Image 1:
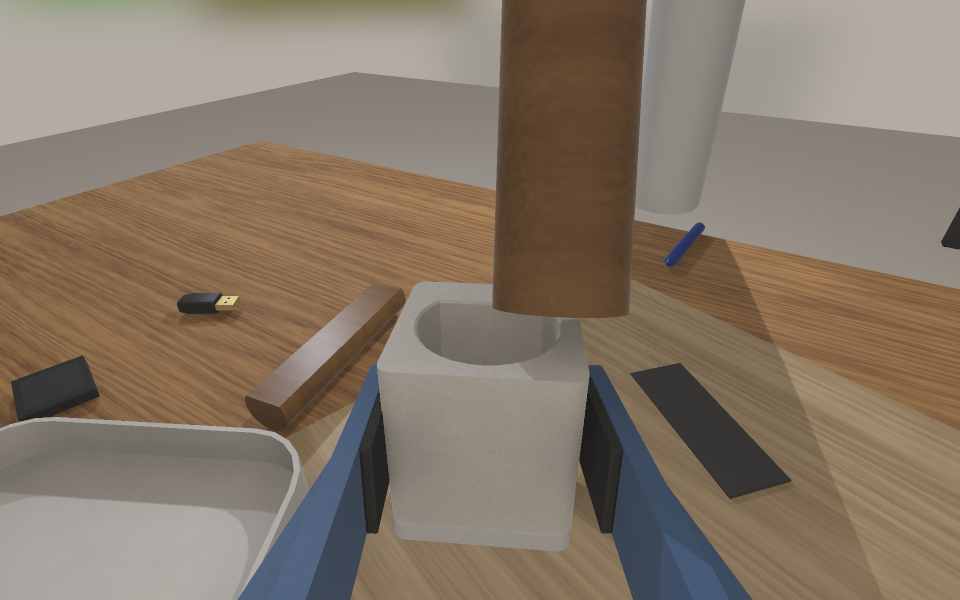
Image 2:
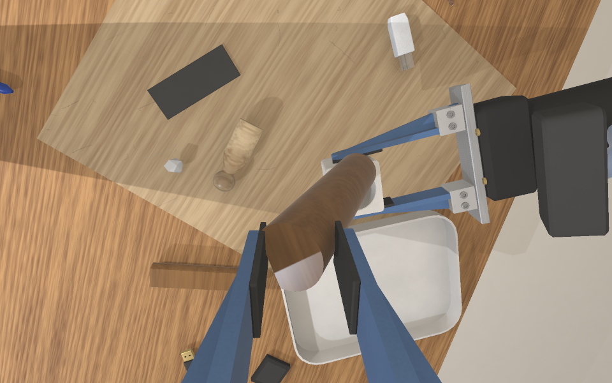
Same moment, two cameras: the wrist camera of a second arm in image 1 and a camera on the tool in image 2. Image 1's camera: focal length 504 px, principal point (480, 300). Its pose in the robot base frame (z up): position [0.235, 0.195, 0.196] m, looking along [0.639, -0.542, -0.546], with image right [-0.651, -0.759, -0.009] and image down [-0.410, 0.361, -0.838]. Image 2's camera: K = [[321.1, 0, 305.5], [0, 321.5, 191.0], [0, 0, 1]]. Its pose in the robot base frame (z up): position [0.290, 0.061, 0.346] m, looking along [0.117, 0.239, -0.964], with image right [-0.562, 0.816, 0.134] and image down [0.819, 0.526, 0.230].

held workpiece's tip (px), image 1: (559, 309)
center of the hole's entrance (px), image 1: (488, 323)
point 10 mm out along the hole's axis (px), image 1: (488, 277)
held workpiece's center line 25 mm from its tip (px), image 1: (565, 175)
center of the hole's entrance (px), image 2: (355, 190)
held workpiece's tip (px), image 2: (356, 172)
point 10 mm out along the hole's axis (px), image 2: (358, 194)
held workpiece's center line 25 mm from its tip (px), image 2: (348, 182)
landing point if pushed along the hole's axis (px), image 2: (355, 170)
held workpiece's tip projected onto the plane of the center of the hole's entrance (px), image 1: (557, 330)
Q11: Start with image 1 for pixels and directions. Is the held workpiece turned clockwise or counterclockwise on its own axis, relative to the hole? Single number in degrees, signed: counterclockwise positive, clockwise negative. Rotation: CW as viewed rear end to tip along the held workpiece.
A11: 12
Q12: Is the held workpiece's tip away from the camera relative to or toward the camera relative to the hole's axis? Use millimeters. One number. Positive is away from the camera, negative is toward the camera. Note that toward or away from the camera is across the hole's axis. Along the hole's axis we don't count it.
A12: -1.7
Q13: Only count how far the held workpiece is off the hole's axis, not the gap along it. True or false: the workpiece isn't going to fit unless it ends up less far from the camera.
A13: False
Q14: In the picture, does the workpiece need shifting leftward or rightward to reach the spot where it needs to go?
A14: It needs shifting leftward.
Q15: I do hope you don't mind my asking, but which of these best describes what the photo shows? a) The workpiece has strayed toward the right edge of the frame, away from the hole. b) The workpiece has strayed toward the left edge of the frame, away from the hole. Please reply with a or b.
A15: a
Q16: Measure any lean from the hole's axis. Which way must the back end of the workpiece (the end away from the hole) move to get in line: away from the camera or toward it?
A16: Toward it
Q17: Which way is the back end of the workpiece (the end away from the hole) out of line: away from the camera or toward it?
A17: Away from the camera
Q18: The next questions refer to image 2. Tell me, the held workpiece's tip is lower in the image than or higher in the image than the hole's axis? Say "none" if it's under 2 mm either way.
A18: higher
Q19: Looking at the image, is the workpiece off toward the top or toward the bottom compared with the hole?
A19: It's off toward the top of the image.
